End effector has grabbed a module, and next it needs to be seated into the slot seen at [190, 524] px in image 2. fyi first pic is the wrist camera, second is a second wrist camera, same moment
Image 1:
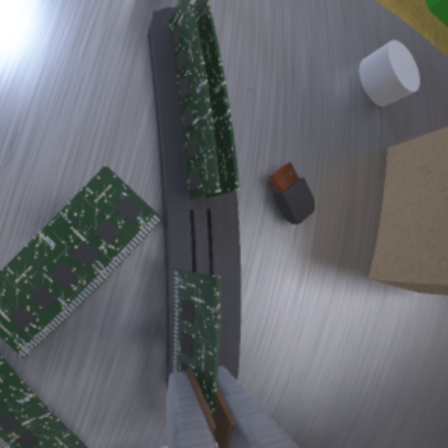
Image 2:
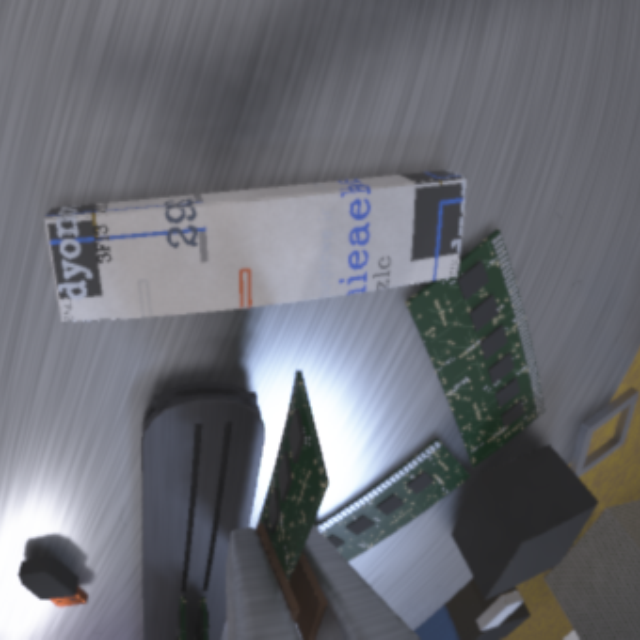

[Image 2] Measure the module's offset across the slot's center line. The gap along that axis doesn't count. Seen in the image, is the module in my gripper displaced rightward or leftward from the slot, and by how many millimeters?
Rightward, 25 mm
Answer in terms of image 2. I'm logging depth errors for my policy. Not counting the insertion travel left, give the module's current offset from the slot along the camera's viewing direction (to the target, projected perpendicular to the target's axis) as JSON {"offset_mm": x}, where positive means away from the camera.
{"offset_mm": -21}
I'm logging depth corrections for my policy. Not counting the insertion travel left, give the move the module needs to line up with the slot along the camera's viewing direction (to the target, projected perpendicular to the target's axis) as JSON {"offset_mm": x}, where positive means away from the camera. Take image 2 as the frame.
{"offset_mm": 21}
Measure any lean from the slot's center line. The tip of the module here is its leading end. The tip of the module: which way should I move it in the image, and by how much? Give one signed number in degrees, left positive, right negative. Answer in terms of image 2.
5.6°
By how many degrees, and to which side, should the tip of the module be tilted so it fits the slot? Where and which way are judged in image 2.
5.6° to the left
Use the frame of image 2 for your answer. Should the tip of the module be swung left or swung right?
It should be swung left.
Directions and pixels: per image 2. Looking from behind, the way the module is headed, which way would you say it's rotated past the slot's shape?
Clockwise.
